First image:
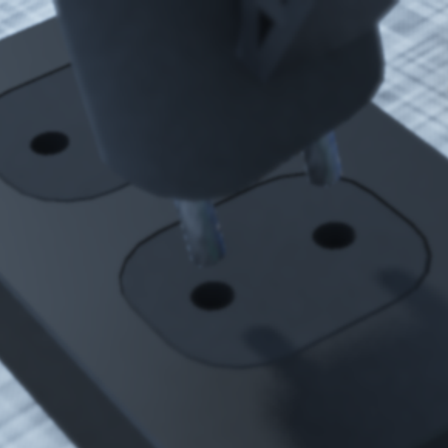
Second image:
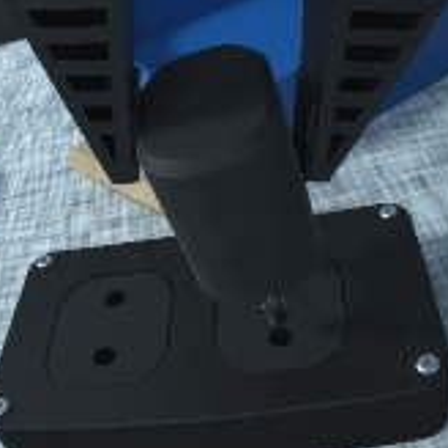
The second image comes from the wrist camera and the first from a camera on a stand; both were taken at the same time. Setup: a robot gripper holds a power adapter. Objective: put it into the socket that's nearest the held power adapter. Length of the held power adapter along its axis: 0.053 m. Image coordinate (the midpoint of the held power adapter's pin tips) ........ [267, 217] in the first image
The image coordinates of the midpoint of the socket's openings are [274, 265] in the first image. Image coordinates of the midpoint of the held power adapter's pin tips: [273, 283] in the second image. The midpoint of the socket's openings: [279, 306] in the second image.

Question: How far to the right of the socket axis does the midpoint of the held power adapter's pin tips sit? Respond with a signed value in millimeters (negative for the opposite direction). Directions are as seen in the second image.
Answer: -0.3
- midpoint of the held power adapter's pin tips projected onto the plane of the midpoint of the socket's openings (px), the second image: [278, 307]
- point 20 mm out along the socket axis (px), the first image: [268, 138]

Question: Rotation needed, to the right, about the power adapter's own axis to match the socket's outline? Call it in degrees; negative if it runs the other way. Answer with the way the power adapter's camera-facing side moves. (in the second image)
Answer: -4

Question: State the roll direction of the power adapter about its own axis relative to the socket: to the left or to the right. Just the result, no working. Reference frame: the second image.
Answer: right
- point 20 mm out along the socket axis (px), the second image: [265, 242]
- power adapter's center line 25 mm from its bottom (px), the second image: [244, 207]

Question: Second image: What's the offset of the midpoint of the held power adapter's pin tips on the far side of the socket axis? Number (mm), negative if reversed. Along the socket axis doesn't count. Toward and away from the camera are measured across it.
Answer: -0.5

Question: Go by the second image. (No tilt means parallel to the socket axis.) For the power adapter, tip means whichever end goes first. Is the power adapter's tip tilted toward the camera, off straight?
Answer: No.

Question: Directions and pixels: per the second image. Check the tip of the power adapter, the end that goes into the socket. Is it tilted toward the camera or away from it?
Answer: Away from it
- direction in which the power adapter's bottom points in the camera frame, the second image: [0.32, 0.75, 0.58]
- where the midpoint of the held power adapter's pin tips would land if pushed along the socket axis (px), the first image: [270, 266]
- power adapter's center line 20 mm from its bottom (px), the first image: [236, 86]

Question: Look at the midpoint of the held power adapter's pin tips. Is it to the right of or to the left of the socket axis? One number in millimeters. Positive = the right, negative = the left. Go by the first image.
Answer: -0.5
